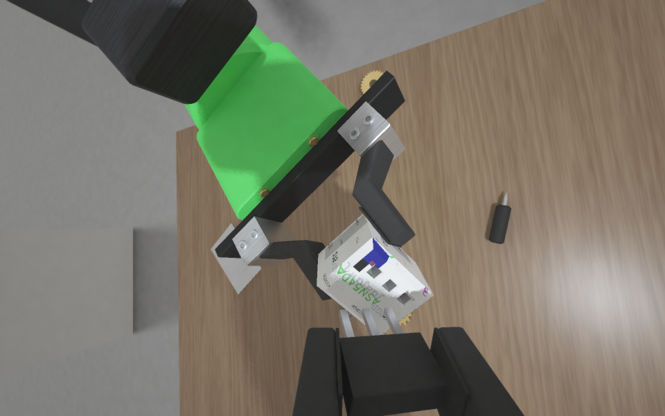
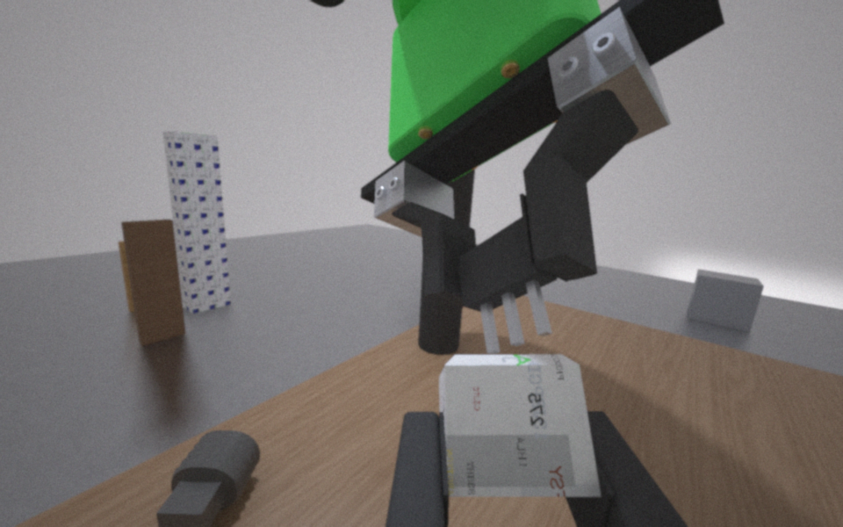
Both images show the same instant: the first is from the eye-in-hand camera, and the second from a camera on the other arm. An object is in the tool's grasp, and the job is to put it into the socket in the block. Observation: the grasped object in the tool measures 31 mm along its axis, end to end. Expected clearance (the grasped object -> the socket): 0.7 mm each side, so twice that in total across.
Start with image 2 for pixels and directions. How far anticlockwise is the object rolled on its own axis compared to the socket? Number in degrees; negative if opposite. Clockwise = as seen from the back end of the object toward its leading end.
39
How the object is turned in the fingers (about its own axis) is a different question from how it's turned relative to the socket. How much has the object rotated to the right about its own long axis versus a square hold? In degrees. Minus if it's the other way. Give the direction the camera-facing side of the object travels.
-5
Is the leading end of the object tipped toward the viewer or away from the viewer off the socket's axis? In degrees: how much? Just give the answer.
toward, 9°
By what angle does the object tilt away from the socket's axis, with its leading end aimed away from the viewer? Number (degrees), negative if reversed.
-9
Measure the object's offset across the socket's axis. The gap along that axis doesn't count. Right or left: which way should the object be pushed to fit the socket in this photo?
It should be pushed to the left.
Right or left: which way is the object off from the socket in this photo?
It's off to the right.
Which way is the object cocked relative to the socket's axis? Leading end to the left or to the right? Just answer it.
right
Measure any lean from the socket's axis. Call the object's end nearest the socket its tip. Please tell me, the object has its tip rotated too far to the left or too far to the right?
Too far to the right.
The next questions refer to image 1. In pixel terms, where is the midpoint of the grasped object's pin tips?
[365, 311]
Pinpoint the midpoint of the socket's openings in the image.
[389, 286]
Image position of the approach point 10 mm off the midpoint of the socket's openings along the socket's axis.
[396, 305]
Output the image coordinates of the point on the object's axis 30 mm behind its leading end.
[399, 401]
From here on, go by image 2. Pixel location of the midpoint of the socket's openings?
[473, 362]
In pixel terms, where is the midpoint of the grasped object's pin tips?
[517, 344]
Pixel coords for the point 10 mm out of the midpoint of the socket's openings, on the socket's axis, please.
[471, 323]
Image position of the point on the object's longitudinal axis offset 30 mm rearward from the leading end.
[497, 244]
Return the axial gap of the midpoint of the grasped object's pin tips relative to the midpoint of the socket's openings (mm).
4 mm
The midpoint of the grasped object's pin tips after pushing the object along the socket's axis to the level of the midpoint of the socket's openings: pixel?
[519, 362]
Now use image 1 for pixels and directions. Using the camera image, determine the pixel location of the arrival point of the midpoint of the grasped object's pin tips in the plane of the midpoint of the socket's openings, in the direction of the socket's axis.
[363, 302]
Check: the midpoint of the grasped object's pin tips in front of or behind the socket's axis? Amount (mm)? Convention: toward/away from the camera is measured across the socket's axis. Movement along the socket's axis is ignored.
behind, 4 mm
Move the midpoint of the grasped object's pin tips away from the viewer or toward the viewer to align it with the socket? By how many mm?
toward, 4 mm
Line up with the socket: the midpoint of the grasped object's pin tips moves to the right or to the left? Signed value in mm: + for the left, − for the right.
-10
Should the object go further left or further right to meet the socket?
right
